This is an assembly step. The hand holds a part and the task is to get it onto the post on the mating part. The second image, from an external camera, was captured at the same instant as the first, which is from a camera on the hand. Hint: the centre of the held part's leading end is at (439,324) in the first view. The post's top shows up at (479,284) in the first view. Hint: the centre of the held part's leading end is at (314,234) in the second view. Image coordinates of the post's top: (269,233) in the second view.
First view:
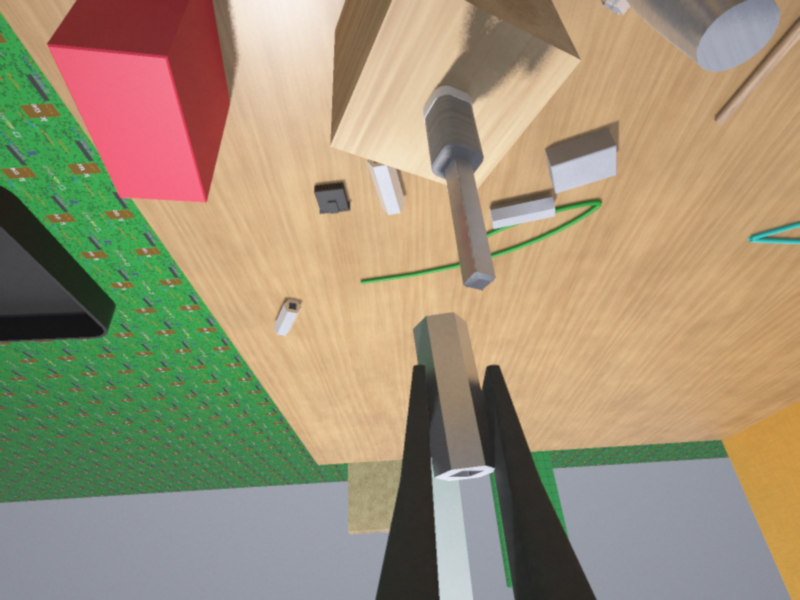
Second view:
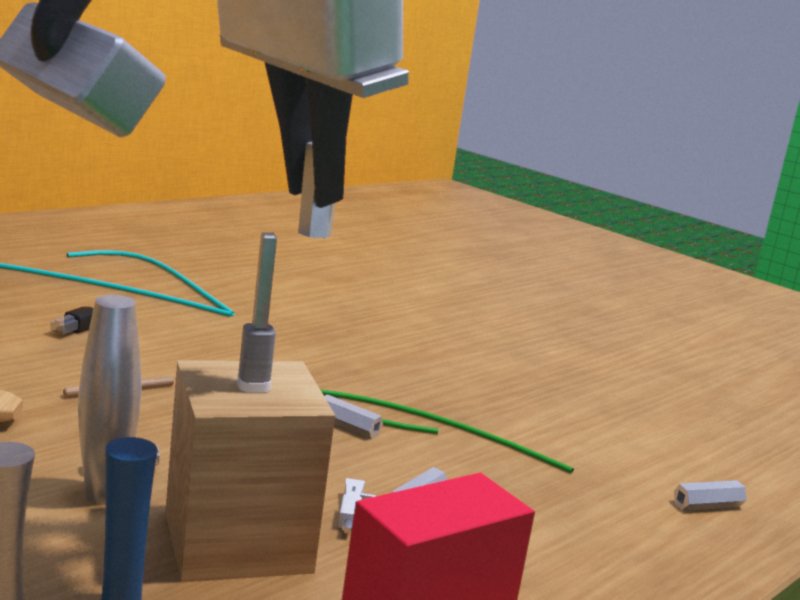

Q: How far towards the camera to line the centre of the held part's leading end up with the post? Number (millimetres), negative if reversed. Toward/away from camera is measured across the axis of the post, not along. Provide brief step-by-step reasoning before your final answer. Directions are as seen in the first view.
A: The first view: leading end at (439,324), post at (479,284)
The second view: leading end at (314,234), post at (269,233)
Let g be the gap along the axis, d the offset away from the first view's camera, and s the offset to the right in the first view
s ≈ -12.4 mm
In the first view it looks 9.4 mm out along the axis: 0.83 g + 0.55 d + 0.03 s = 9.4
In the second view it looks 20.4 mm across the axis (right is positive): 0.65 d - 0.76 s = 20.4
Solving: g = 0.6 mm, d = 16.9 mm
So: +16.9
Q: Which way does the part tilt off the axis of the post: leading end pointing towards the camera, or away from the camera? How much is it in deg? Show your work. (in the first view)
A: If it were straight, the part would be seen about 61° from end-on
It's seen about 63° from end-on
Its back end leans 63 - 61 = 2° away from the camera, so its leading end points towards the camera
So: 2° towards
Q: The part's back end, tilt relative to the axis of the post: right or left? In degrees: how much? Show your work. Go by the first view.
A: Leading end at (439,324)
30 mm back along its center line: (458,427)
If it were straight, that would be at (451,427)
The difference has a component of 5.9 px right
At about 3.95 px/mm, that's 5.9 / 3.95 = 1.5 mm
Its back end leans asin(1.5 / 30) = 3° that way, so its leading end points left
So: 3° right
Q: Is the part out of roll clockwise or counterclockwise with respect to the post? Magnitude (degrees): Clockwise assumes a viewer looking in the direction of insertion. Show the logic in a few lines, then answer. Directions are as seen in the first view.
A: Across its leading end, its midline runs from (419,321) to (459,327)
Matched to the post, that would run from (418,321) to (459,327)
So it's rolled about 1° clockwise
So: 1° clockwise
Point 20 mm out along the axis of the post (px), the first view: (492,354)
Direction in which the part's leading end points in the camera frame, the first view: [-0.11, -0.84, 0.53]
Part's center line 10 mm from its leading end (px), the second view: (316,213)
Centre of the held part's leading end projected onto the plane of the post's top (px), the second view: (314,235)
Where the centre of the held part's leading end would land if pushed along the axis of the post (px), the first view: (439,323)
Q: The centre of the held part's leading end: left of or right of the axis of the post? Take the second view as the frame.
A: Right
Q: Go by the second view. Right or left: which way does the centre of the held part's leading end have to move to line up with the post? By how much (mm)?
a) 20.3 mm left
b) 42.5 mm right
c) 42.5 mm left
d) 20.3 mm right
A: a
